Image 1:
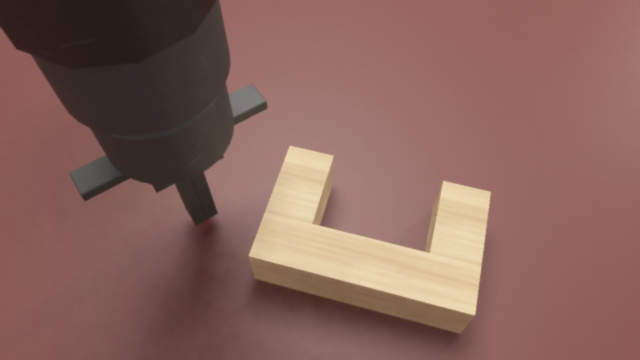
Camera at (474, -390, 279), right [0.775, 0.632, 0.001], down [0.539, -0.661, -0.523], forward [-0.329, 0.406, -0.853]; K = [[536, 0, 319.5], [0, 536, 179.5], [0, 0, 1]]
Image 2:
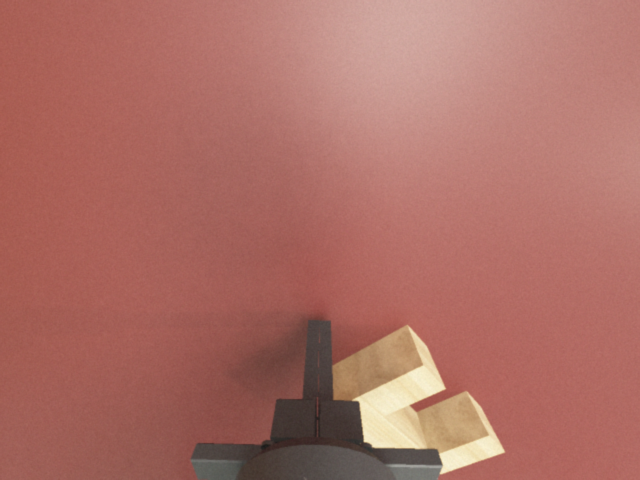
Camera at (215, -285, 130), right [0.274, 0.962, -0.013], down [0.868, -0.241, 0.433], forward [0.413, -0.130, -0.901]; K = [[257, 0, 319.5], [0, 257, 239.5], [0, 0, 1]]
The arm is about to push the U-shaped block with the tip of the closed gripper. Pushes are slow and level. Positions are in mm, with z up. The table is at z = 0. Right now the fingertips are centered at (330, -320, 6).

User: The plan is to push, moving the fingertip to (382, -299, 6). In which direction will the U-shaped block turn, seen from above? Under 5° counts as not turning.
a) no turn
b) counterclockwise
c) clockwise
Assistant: a

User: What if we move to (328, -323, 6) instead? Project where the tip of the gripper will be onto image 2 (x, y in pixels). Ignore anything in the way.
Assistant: (313, 323)
